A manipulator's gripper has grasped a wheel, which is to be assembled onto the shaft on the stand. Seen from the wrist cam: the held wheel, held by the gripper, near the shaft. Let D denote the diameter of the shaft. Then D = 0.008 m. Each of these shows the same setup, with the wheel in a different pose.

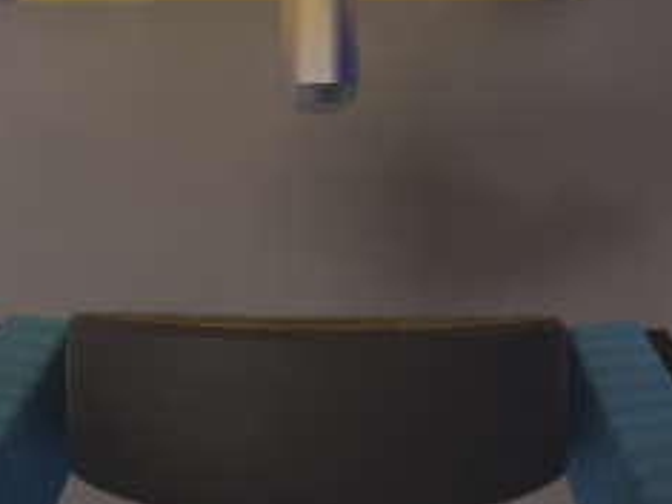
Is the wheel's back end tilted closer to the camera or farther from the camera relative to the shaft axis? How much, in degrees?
0 degrees
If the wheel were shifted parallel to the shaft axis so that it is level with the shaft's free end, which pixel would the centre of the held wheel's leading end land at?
[319, 108]

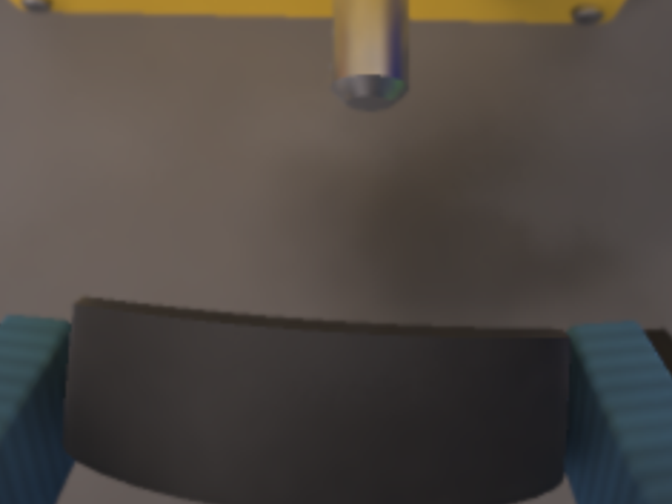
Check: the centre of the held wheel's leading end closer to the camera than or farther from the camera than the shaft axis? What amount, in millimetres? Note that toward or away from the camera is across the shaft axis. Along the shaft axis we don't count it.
Farther, 2.6 mm
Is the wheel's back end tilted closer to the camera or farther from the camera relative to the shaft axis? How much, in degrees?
Farther, 3 degrees
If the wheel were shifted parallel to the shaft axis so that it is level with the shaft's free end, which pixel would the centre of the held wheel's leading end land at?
[329, 110]

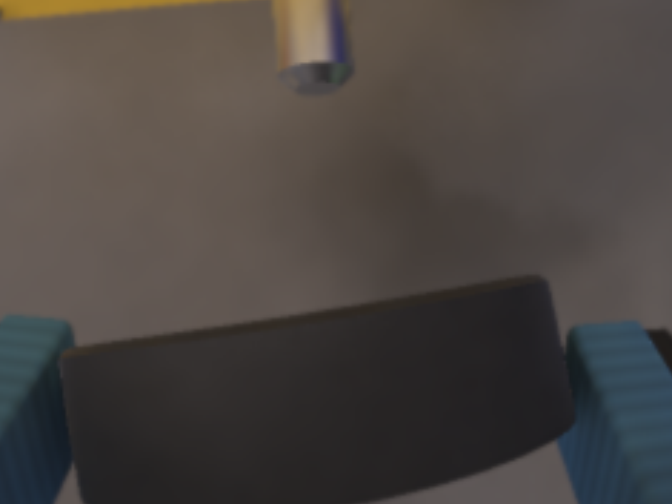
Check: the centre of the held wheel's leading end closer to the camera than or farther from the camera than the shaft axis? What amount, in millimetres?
Farther, 0.8 mm
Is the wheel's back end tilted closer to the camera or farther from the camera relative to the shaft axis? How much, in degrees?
Closer, 1 degree
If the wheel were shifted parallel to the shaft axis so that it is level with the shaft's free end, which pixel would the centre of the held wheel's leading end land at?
[287, 93]

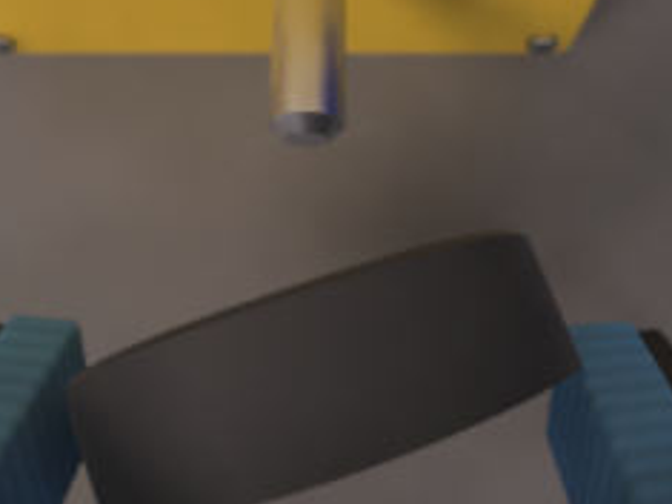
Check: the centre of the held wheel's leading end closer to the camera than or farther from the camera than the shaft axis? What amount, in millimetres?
Farther, 1.4 mm
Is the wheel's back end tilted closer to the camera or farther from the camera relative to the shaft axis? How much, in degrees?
Closer, 2 degrees
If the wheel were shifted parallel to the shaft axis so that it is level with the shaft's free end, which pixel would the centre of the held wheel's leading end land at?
[302, 144]

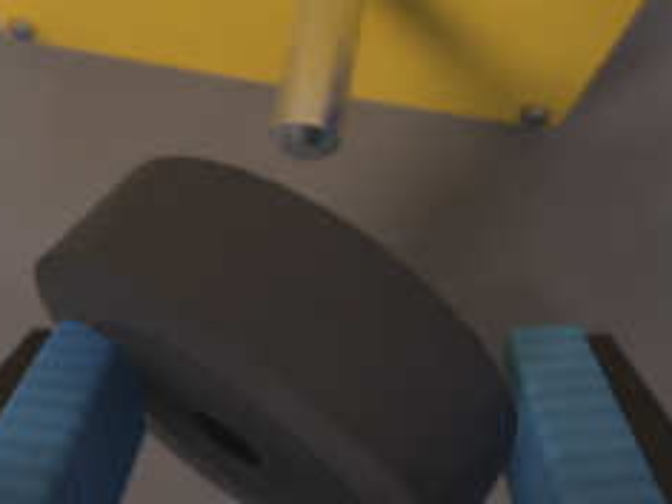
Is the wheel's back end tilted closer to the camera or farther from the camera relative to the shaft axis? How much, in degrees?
Closer, 15 degrees
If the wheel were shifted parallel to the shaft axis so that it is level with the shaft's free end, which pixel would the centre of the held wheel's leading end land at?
[335, 157]

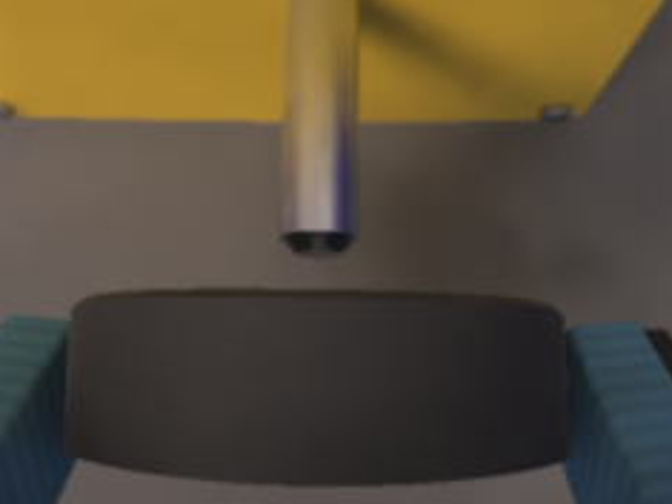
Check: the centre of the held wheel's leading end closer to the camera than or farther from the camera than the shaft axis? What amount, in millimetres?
0.0 mm
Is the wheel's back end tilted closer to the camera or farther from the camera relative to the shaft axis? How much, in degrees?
0 degrees
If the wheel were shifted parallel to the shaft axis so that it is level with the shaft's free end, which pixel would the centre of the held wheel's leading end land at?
[318, 254]

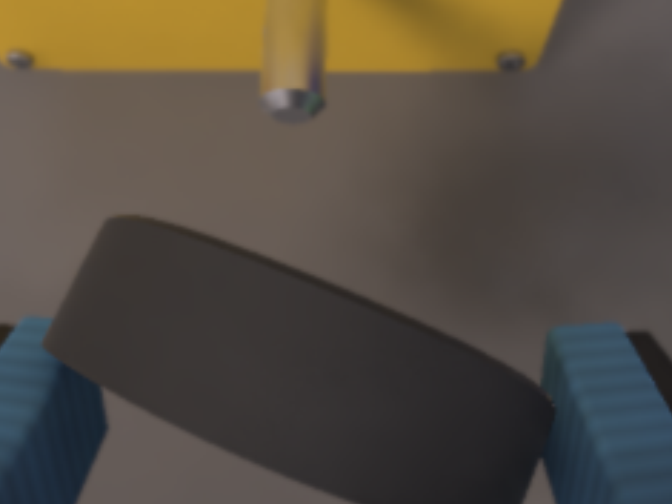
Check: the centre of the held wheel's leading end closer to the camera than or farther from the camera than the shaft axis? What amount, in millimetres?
Closer, 8.0 mm
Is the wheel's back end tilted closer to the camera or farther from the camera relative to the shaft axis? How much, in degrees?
Farther, 3 degrees
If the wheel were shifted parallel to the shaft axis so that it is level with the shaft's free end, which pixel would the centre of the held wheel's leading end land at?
[329, 86]
